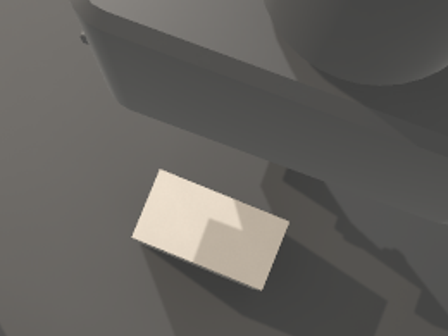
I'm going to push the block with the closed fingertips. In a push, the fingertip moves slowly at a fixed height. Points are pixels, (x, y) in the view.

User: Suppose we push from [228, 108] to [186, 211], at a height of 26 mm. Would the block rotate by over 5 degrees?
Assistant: Yes.
